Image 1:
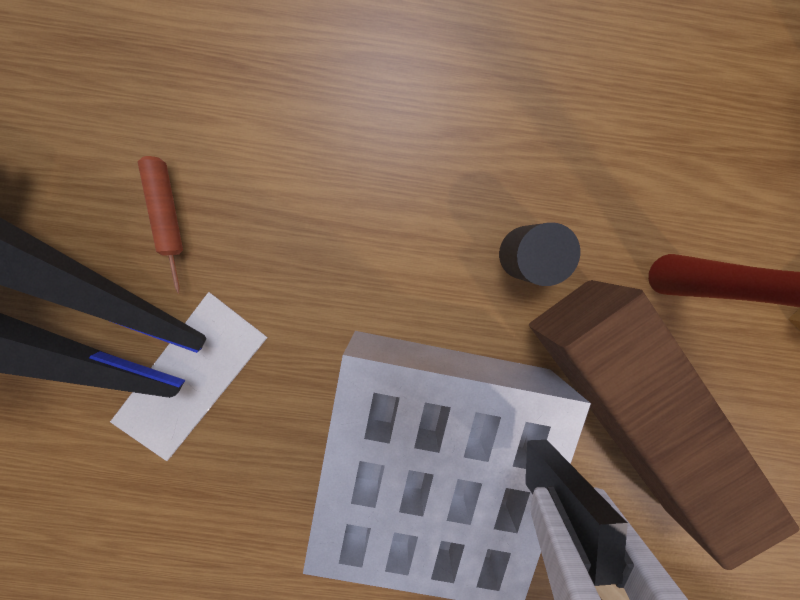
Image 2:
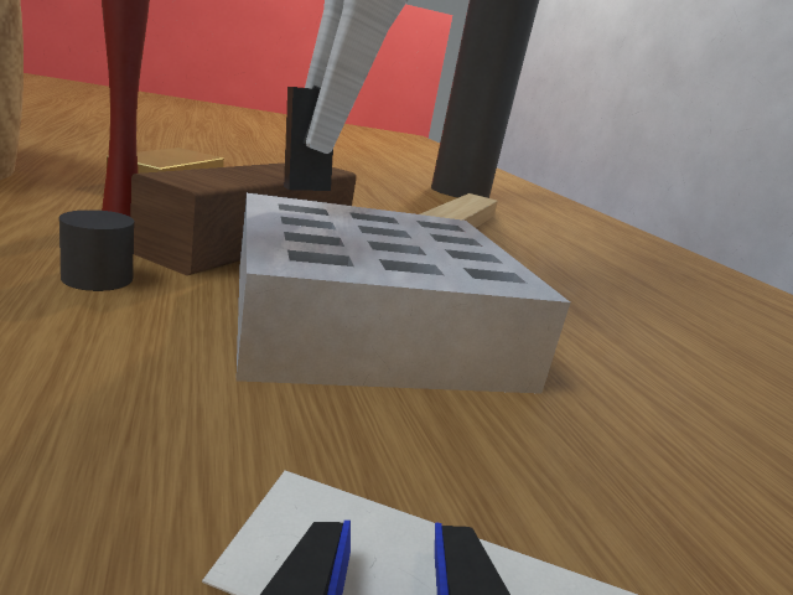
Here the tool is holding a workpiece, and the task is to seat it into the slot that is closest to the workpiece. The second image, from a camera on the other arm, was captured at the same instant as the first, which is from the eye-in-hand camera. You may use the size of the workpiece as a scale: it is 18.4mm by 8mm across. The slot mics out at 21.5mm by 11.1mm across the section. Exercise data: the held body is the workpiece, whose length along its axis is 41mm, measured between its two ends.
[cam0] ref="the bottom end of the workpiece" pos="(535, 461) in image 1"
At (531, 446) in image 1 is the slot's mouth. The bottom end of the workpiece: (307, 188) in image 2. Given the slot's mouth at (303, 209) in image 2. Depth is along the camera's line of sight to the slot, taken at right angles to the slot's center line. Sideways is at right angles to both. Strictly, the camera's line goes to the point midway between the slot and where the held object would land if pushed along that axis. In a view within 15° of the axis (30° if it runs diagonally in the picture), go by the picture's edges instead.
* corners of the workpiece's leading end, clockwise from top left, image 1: (527, 440), (546, 439), (544, 482), (525, 483)
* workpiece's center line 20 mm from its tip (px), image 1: (566, 498)
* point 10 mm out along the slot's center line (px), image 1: (541, 462)
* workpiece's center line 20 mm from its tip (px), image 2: (309, 140)
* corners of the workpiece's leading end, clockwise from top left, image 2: (283, 186), (324, 188), (330, 191), (288, 189)
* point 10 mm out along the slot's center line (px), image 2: (306, 187)
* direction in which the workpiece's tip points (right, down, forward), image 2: [-0.09, 0.95, 0.31]
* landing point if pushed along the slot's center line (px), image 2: (304, 210)
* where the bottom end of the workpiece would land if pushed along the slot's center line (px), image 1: (526, 446)
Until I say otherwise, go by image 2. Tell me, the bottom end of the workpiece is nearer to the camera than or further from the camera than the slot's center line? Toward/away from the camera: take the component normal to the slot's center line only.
nearer
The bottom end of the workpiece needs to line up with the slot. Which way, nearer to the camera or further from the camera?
further
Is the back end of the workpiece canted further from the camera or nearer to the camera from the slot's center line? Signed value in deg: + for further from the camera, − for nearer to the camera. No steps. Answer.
3
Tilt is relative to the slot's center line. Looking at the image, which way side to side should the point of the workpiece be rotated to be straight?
Left
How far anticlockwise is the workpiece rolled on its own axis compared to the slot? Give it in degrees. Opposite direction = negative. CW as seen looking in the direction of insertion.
12
